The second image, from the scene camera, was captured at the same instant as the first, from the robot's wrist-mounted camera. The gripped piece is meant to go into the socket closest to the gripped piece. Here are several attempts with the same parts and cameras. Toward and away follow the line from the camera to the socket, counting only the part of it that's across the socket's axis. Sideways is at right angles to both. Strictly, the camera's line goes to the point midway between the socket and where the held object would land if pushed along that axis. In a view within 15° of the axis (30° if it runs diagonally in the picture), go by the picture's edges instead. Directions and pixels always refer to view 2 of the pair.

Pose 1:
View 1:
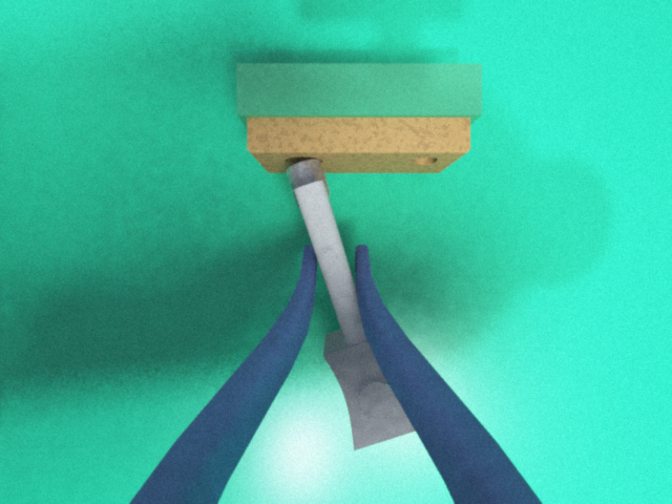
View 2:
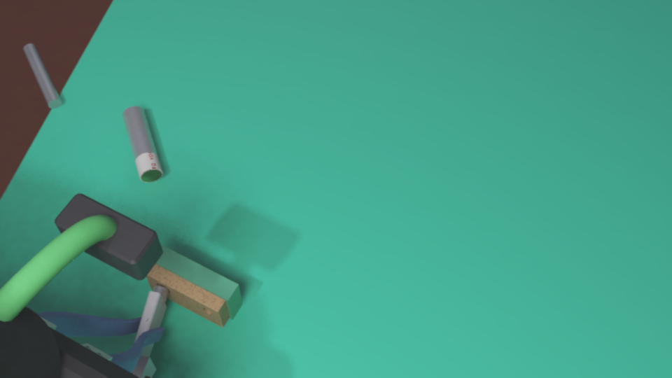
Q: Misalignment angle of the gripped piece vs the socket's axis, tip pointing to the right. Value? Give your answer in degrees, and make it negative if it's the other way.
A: -17
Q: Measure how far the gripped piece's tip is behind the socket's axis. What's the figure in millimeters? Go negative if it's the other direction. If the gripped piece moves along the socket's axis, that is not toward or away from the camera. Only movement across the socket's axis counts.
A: -1.8

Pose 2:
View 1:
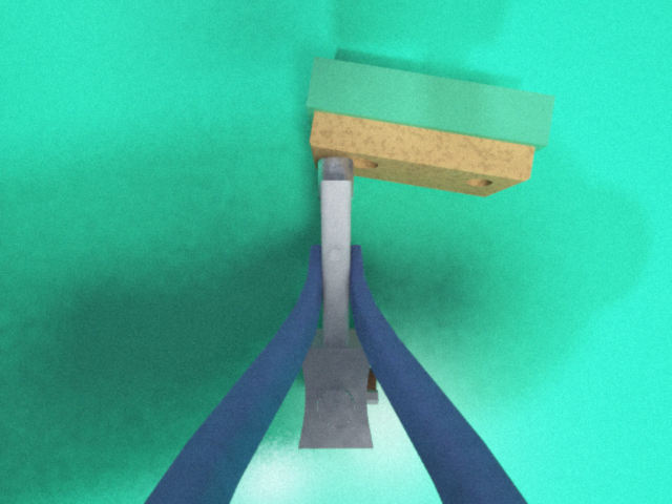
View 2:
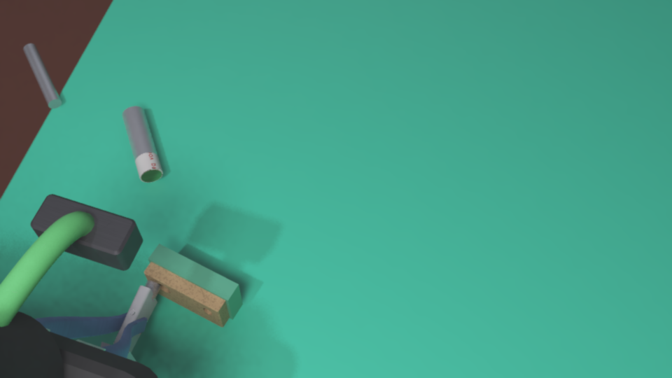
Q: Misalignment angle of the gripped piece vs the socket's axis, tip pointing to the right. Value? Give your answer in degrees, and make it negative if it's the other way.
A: -9

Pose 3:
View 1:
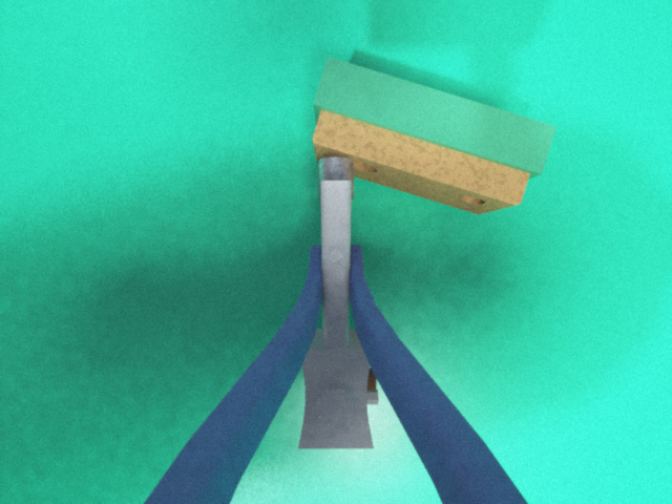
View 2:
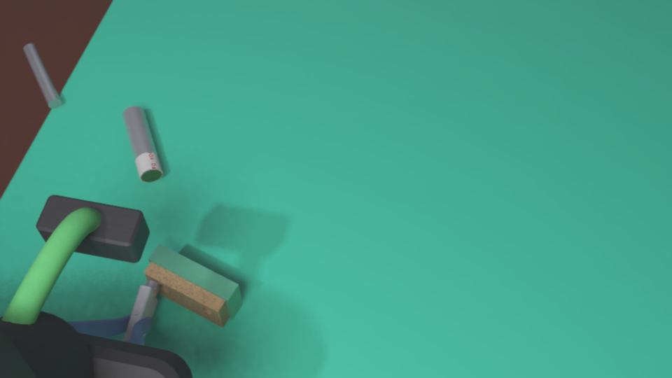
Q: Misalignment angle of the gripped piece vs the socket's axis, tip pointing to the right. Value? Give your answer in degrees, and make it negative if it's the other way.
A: -16
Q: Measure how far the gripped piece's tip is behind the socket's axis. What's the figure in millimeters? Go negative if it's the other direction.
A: -1.3
